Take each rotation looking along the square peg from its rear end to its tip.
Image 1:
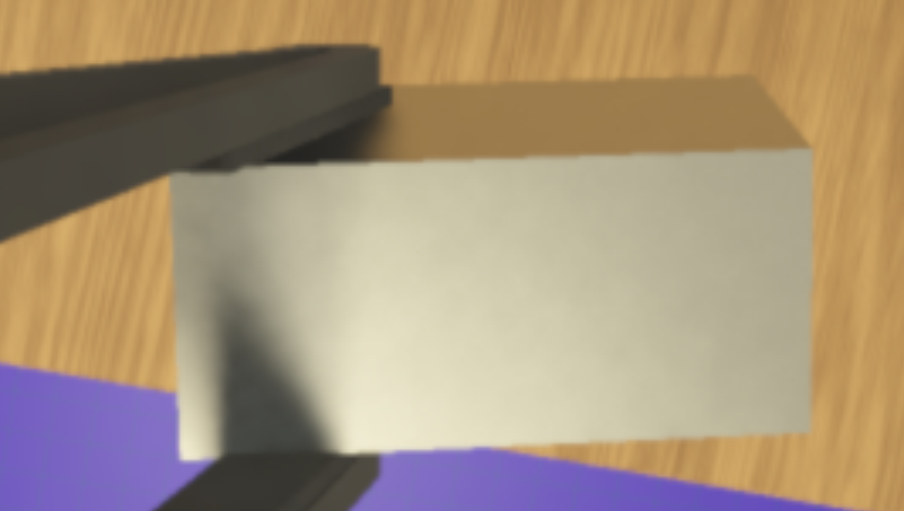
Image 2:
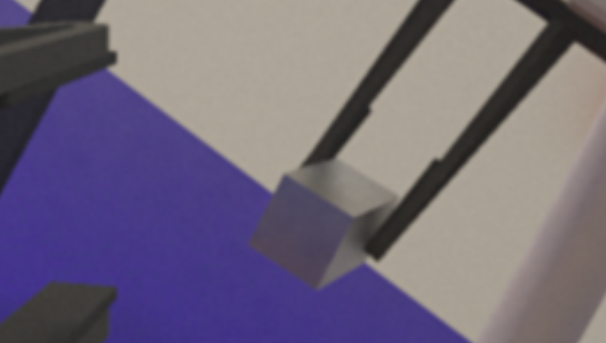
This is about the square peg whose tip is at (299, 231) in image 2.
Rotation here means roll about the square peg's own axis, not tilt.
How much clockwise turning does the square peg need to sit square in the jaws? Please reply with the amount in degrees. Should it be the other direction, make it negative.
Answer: -7.7
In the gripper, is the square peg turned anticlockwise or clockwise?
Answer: clockwise
